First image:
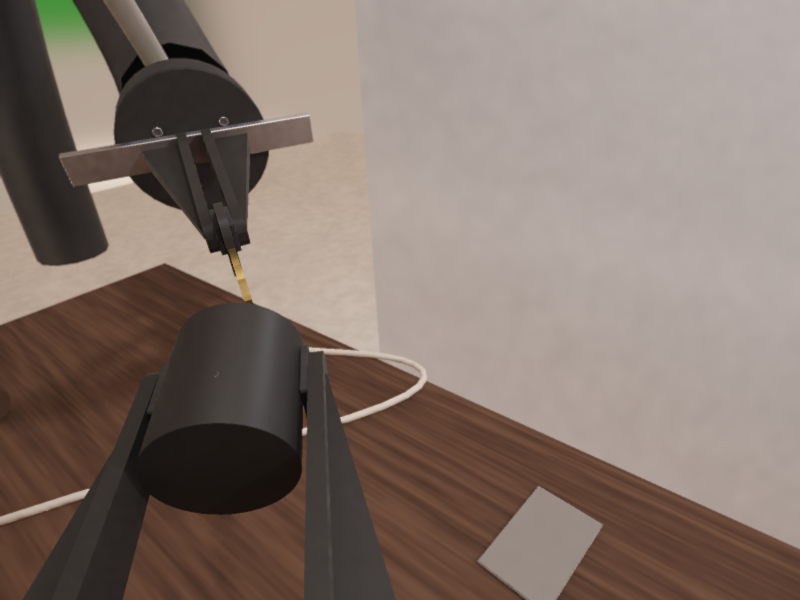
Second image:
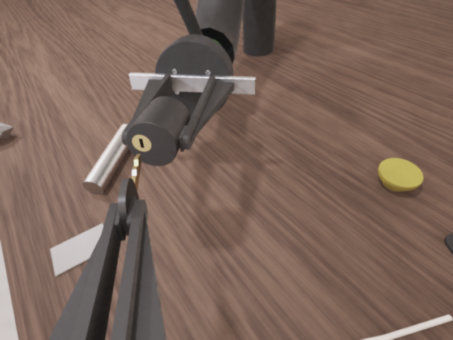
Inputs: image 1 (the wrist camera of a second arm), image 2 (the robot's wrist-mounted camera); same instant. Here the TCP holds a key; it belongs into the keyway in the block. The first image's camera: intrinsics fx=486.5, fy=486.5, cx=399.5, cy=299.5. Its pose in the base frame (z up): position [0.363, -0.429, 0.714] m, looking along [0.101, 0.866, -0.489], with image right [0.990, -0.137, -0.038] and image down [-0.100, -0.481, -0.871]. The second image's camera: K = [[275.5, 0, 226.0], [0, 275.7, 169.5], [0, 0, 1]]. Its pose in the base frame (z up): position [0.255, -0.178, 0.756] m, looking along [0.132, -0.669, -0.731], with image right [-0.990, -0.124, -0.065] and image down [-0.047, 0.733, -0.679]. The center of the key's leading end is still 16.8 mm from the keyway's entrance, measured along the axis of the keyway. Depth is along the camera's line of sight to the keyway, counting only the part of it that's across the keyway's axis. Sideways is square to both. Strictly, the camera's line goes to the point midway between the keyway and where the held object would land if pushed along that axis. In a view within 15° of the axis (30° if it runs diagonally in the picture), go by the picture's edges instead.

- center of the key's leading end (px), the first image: (249, 303)
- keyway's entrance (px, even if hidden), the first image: (263, 342)
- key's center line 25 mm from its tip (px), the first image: (236, 263)
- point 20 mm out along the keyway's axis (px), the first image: (268, 300)
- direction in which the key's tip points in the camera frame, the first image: [0.41, 0.54, -0.73]
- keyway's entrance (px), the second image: (141, 143)
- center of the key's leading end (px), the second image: (138, 155)
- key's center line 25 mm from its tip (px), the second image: (134, 181)
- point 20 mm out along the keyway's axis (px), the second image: (129, 160)
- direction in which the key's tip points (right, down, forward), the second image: [-0.15, -0.62, 0.77]
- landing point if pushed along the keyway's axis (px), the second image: (148, 140)
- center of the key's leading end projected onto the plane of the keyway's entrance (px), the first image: (243, 339)
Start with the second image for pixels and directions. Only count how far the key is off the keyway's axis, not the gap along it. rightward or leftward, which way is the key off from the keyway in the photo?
rightward
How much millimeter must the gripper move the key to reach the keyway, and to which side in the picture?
2.7 mm to the left
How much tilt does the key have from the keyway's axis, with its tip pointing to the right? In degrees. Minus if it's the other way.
-13
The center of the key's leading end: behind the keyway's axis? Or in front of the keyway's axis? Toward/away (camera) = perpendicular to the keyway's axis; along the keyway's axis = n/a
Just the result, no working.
in front
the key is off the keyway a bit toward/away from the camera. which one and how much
toward, 5.0 mm
